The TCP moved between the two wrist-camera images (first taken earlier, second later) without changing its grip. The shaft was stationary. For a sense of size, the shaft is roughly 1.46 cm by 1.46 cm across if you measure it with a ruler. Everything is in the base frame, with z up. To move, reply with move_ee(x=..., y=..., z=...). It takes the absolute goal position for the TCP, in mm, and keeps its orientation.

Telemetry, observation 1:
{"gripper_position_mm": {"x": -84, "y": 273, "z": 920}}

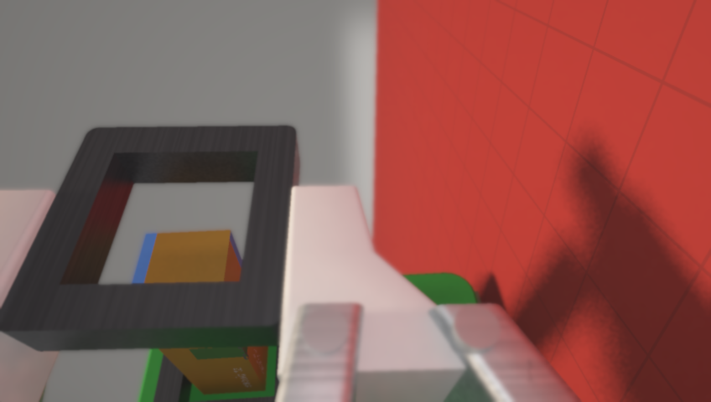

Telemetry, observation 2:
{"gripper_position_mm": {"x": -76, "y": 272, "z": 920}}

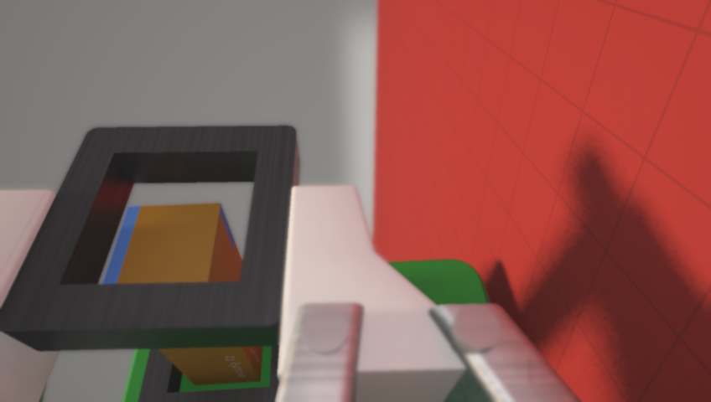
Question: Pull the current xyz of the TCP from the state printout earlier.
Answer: {"x": -76, "y": 272, "z": 920}
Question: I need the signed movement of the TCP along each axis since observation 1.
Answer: {"x": 8, "y": -1, "z": 0}
